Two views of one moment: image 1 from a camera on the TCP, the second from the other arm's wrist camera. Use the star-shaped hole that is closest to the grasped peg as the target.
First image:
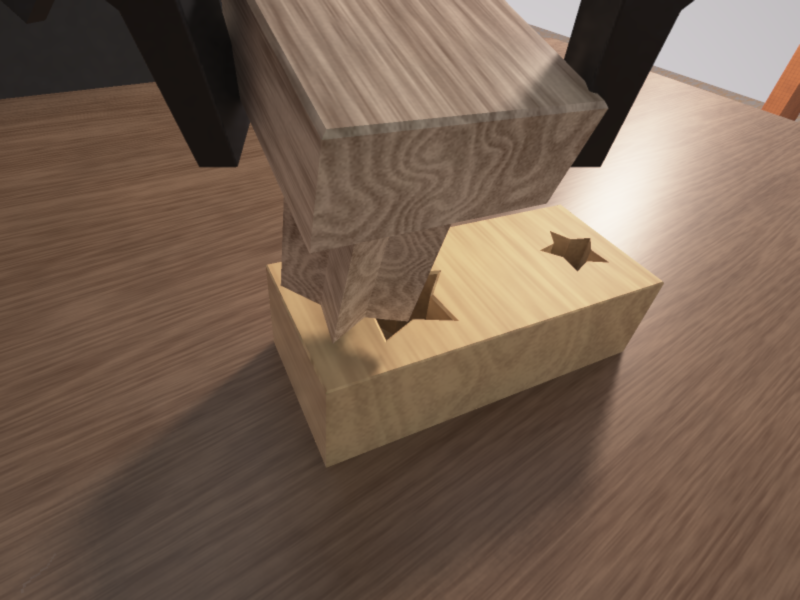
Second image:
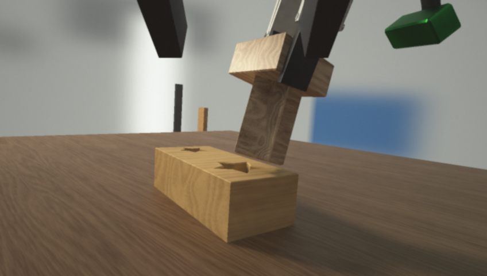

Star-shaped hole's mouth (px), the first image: (397, 295)
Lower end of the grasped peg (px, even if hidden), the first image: (349, 289)
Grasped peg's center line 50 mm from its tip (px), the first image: (375, 178)
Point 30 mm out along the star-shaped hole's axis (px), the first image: (405, 228)
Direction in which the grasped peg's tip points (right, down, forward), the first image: [-0.22, 0.56, 0.80]
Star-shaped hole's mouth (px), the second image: (238, 166)
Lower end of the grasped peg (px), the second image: (255, 158)
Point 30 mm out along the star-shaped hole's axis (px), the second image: (240, 132)
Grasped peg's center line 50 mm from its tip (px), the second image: (272, 99)
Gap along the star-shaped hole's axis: 11 mm
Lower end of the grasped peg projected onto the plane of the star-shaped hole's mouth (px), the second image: (254, 171)
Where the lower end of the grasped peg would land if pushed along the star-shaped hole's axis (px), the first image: (348, 312)
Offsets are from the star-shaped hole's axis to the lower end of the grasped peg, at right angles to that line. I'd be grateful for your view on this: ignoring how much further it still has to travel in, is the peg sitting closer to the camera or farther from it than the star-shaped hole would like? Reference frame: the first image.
closer
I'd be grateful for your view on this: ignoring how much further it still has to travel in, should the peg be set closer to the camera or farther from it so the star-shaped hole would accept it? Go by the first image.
farther
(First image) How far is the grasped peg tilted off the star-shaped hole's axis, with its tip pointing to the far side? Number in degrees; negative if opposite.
+13.2
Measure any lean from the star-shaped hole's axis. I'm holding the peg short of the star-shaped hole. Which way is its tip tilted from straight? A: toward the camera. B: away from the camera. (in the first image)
B
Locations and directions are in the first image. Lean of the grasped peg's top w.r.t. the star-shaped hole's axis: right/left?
Right
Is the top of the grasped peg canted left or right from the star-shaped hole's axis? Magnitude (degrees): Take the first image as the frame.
Right, 7.4 degrees
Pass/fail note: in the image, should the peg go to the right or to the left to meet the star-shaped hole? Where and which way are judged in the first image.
To the right
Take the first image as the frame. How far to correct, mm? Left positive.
-17 mm
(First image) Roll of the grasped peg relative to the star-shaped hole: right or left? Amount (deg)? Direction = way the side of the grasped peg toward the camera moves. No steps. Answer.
Right, 0.9 degrees
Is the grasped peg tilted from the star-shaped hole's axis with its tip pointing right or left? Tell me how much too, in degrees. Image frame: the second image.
Left, 11.7 degrees
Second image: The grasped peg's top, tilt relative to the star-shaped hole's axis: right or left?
Right
